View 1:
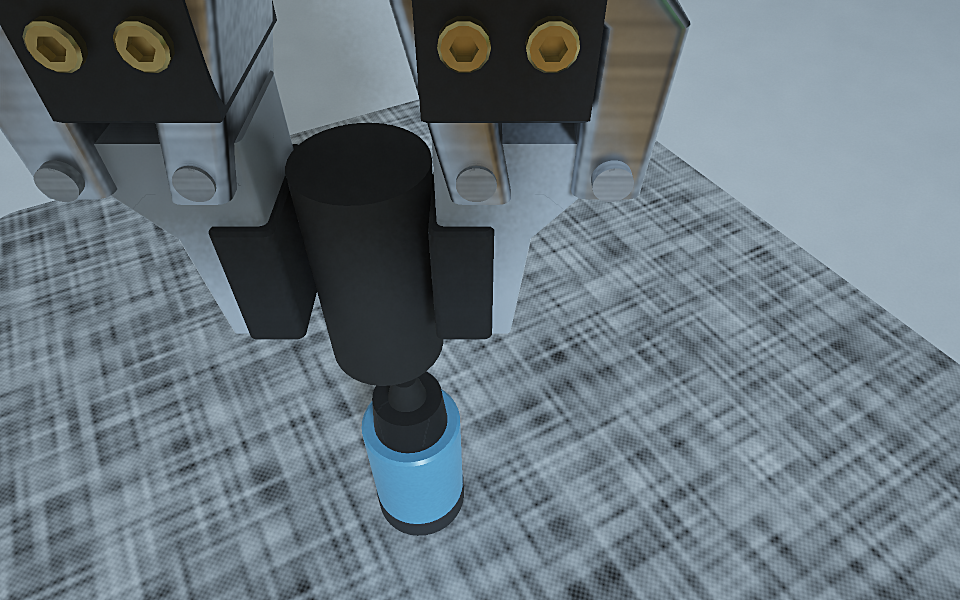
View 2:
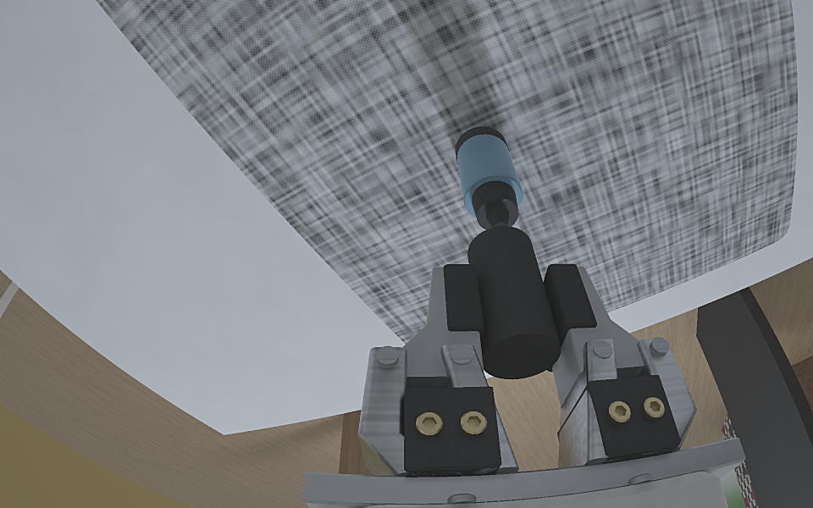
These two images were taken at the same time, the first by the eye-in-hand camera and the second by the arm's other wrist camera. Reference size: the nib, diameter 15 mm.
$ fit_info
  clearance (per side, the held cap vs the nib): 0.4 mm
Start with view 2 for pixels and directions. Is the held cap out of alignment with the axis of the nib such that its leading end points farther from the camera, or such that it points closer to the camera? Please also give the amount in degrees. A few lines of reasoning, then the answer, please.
If it were straight, the held cap would be seen about 44° from end-on
It's seen about 43° from end-on
Its rear end leans 44 - 43 = 1° closer to the camera, so its leading end points farther from the camera
Answer: Farther, 1°
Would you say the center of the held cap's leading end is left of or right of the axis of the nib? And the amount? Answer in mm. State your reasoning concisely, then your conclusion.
Leading end at (500, 251), nib at (500, 227)
Gap along the axis ≈ 10.6 mm
Pushed straight on, it lands at (494, 227)
Its miss has a component of 5.5 px left
Scale that way ≈ 3.23 px/mm
Offset = 5.5 / 3.23 = 1.7 mm
Answer: Left, 1.7 mm
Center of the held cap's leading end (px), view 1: (389, 342)
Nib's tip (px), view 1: (404, 377)
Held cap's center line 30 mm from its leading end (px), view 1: (366, 204)
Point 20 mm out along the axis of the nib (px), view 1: (393, 305)
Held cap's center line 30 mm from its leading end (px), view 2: (516, 333)
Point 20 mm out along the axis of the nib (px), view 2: (511, 274)
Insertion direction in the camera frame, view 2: [0.00, -0.69, 0.72]
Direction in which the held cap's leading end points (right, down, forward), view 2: [0.00, -0.68, 0.73]
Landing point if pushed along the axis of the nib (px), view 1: (395, 377)
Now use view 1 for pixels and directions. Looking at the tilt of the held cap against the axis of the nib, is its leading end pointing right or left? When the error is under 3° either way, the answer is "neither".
neither
